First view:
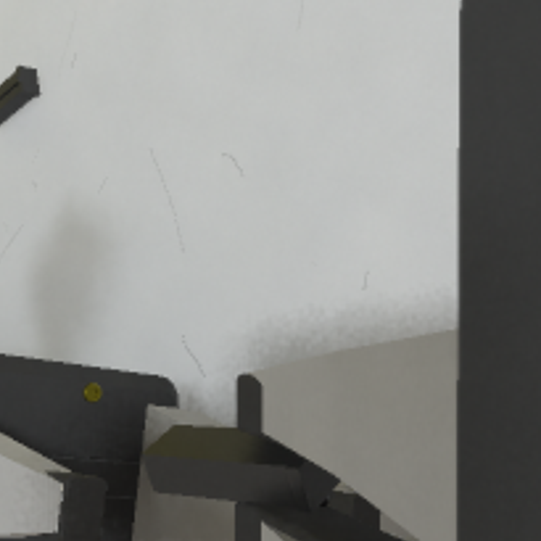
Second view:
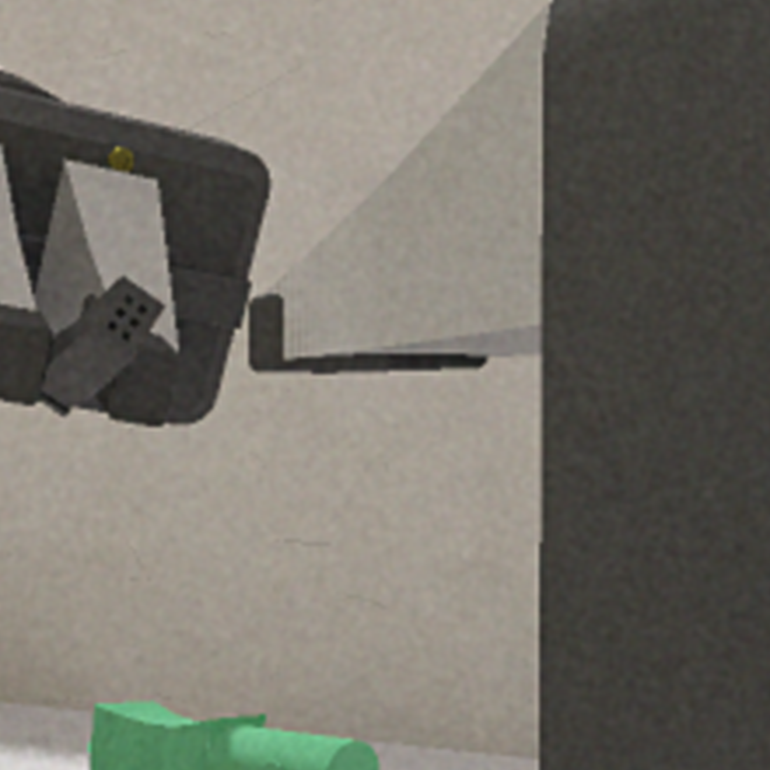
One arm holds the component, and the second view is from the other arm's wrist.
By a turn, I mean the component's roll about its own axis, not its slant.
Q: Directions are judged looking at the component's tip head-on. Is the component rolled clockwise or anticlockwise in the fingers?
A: Clockwise

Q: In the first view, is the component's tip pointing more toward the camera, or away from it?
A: Away
